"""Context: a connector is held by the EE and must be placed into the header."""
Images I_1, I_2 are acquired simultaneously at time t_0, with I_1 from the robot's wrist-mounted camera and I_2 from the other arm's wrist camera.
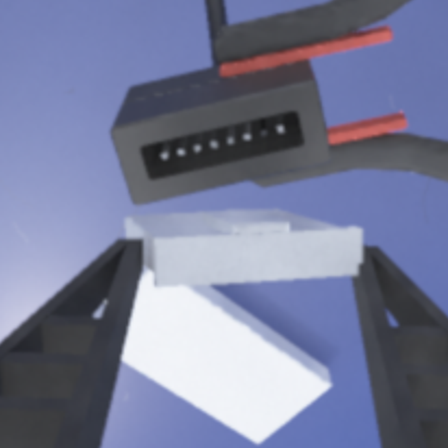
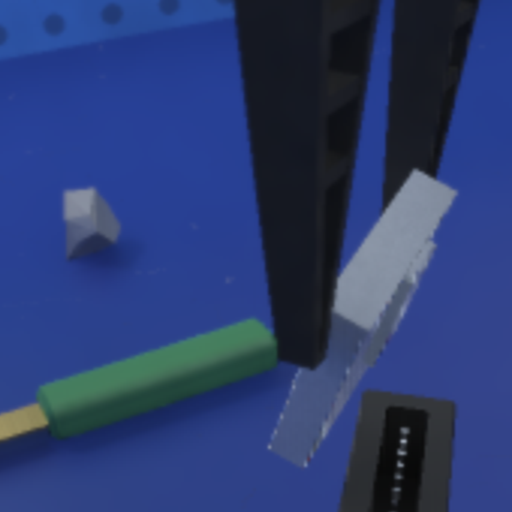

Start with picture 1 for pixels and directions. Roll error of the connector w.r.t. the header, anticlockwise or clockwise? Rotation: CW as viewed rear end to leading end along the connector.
Clockwise
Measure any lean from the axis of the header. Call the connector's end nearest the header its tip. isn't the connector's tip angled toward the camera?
no
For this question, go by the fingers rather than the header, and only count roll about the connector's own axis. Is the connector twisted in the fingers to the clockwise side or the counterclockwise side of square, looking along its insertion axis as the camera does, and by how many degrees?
the counterclockwise side, 3 degrees
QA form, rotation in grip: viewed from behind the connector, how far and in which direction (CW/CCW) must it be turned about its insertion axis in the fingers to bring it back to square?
3° CW
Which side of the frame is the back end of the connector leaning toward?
Right
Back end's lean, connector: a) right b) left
a
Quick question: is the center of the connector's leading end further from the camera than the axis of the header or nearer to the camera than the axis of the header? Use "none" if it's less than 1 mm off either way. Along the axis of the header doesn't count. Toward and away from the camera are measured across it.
Further
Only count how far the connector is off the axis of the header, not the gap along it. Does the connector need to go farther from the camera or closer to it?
Closer to the camera, by 11 mm.
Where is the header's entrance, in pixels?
x=222, y=145
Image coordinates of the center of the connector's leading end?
x=204, y=229
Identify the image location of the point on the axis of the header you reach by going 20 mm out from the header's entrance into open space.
x=219, y=197
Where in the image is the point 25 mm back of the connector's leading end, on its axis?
x=252, y=252
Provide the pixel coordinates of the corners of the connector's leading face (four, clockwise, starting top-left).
x=124, y=215, x=279, y=208, x=279, y=242, x=126, y=250
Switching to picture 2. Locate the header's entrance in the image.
x=400, y=461
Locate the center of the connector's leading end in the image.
x=326, y=395
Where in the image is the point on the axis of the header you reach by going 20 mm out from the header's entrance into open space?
x=420, y=322
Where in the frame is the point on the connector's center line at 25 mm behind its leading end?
x=382, y=268
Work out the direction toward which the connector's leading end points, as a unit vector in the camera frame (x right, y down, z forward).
[-0.30, 0.73, 0.62]
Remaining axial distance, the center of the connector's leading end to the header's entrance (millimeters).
5 mm
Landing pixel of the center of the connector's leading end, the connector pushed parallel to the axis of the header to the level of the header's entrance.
x=324, y=425
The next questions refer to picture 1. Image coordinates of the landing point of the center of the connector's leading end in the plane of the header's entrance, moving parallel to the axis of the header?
x=205, y=216
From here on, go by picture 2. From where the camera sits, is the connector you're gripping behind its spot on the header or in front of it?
Behind
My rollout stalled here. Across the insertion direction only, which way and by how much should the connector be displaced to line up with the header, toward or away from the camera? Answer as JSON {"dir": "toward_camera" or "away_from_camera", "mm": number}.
{"dir": "toward_camera", "mm": 6}
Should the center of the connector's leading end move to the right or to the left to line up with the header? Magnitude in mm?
Right, 10 mm
